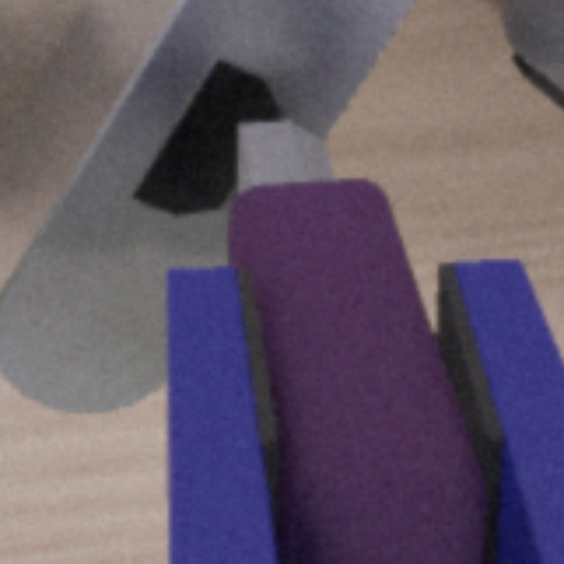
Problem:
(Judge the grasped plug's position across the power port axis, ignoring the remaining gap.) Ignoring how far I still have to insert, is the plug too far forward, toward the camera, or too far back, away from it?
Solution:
It's too far back.
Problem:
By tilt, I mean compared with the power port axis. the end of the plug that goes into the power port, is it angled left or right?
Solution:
left
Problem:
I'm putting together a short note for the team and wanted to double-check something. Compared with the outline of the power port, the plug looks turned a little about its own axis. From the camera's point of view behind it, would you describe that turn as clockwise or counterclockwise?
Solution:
Counterclockwise
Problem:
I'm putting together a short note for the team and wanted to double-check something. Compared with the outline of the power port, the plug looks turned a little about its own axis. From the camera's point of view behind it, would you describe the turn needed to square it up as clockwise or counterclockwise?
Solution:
Clockwise
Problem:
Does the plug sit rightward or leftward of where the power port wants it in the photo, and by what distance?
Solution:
Rightward, 4.8 mm
